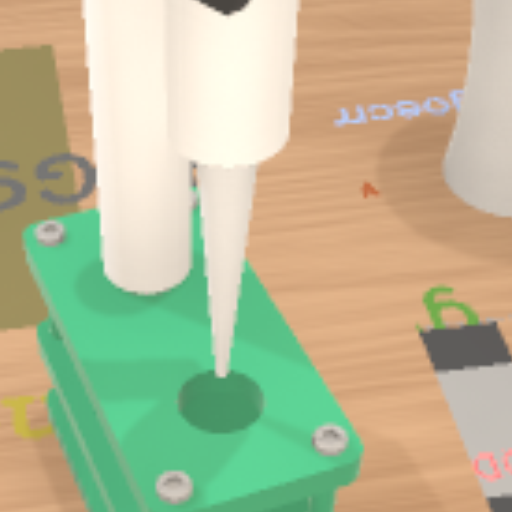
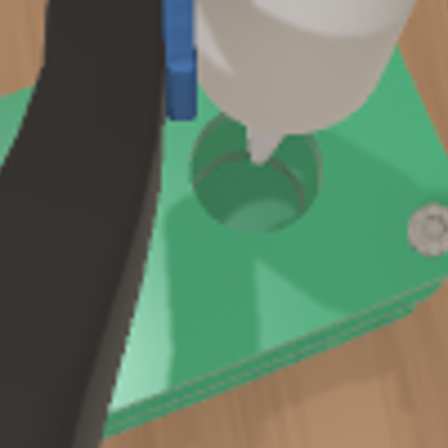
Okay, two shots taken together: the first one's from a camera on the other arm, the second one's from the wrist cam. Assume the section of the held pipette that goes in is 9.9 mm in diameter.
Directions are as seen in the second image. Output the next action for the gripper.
It's lined up and straight, so slide it straight in.
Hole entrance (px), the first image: (220, 400)
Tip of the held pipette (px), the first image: (221, 373)
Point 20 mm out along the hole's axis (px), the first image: (223, 318)
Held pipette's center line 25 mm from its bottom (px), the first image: (224, 262)
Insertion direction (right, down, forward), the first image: [0.02, 0.61, 0.79]
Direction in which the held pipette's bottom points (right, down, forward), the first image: [0.02, 0.61, 0.79]
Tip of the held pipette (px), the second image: (259, 155)
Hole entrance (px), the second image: (256, 167)
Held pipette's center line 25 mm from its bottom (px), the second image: (271, 103)
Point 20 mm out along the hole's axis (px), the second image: (265, 130)
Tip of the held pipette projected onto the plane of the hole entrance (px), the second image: (256, 167)
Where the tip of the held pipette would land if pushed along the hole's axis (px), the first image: (220, 400)
